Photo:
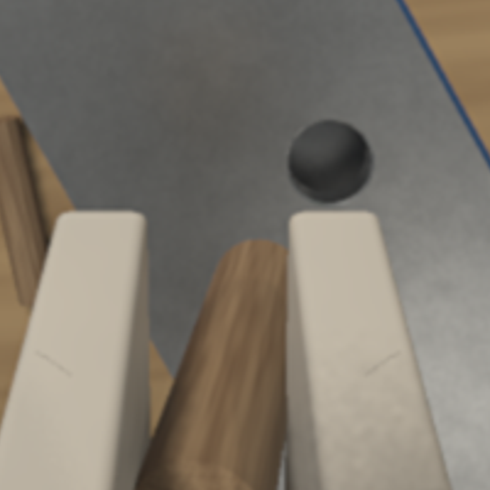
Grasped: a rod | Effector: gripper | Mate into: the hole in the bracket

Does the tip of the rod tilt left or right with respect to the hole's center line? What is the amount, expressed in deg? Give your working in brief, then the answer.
Tip at [259, 285]
20 mm back along its center line: [225, 418]
If it were straight, that would be at [279, 418]
The difference has a component of 52.4 px left
At about 18.63 px/mm, that's 52.4 / 18.63 = 2.8 mm
Its back end leans asin(2.8 / 20) = 8° that way, so its tip points right
Final answer: right, 8 deg
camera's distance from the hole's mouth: 11.5 cm
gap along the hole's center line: 31.1 mm
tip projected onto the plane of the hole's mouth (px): [243, 172]
